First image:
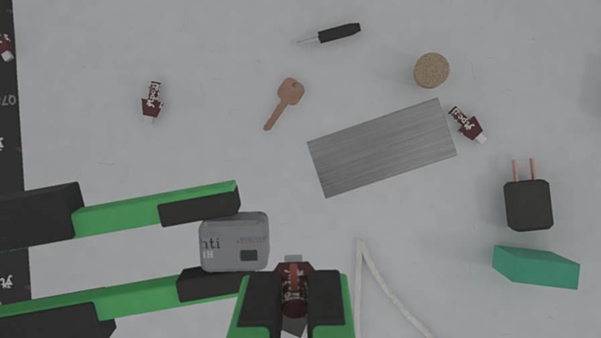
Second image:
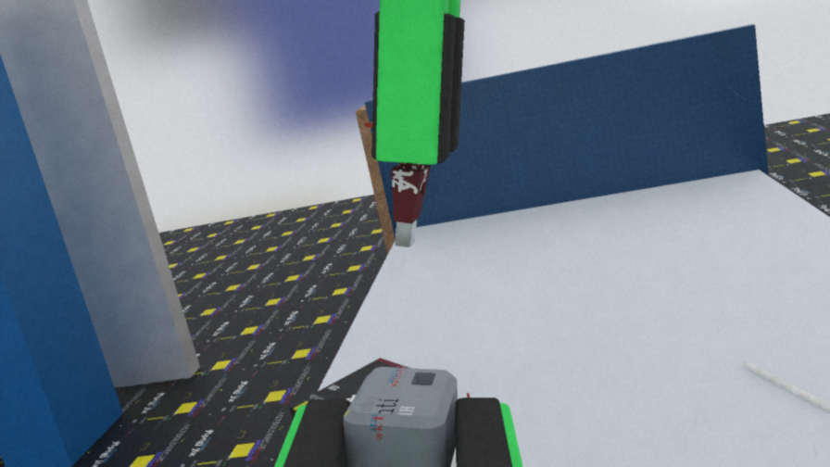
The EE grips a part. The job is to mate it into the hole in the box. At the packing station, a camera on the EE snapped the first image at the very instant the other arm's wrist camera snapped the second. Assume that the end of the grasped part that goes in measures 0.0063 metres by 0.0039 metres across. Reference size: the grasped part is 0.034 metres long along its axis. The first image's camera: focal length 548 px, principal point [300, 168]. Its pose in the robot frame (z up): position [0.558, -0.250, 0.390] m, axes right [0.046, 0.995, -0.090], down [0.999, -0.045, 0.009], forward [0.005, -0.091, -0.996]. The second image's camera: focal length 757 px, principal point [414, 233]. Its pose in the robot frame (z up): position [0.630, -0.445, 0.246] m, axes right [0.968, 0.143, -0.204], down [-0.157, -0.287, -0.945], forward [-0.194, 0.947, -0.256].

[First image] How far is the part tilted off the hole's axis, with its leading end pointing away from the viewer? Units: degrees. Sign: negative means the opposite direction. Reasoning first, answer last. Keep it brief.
If it were straight, the part would be seen about 20° from end-on
It's seen about 26° from end-on
Its tail end leans 26 - 20 = 6° away from the viewer, so its leading end points toward the viewer
Answer: -6
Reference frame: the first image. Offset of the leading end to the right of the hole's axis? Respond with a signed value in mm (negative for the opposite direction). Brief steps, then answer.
Leading end at [293, 259], hole at [248, 255]
Gap along the axis ≈ 26.6 mm
Pushed straight in, it lands at [294, 236]
Its miss has a component of 41.9 px to the right
Scale that way ≈ 2.48 px/mm
Offset = 41.9 / 2.48 = 16.9 mm
Answer: +16.9
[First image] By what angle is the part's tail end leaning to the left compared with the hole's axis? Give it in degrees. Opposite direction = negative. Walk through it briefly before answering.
Leading end at [293, 259]
30 mm back along its center line: [295, 303]
If it were straight, that would be at [291, 293]
The difference has a component of 5.5 px to the right
At about 3.31 px/mm, that's 5.5 / 3.31 = 1.7 mm
Its tail end leans asin(1.7 / 30) = 3° that way, so its leading end points to the left
Answer: -3
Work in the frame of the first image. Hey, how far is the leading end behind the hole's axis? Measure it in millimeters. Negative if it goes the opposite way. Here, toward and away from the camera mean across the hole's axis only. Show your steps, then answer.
The first image: leading end at [293, 259], hole at [248, 255]
The second image: leading end at [404, 244], hole at [423, 378]
Let g be the gap along the axis, d the offset away from the first image's camera, and s the offset to the right in the first image
s ≈ 16.9 mm
In the first image it looks -3.1 mm out along the axis: 0.34 g + 0.93 d - 0.1 s = -3.1
In the second image it looks 32.3 mm out along the axis: 0.92 g - 0.15 d + 0.37 s = 32.3
Solving: g = 26.5 mm, d = -11.2 mm
Answer: -11.2
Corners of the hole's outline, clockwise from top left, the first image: [239, 250], [257, 249], [257, 260], [240, 261]
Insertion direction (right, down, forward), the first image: [0.01, -0.18, 0.98]
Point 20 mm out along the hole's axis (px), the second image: [421, 293]
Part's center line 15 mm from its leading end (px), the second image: [410, 183]
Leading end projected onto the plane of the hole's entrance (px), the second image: [407, 347]
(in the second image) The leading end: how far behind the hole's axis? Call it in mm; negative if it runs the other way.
+20.0
